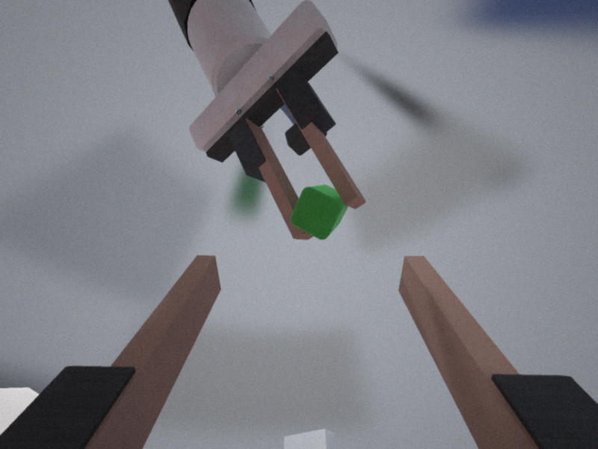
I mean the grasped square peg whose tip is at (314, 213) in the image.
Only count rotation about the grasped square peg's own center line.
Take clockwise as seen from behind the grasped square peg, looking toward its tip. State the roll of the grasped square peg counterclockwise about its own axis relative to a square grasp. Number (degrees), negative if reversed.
-29

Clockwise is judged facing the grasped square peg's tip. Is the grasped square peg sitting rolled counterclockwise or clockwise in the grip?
counterclockwise

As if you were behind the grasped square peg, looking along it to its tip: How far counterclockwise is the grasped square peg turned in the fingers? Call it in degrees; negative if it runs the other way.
-29
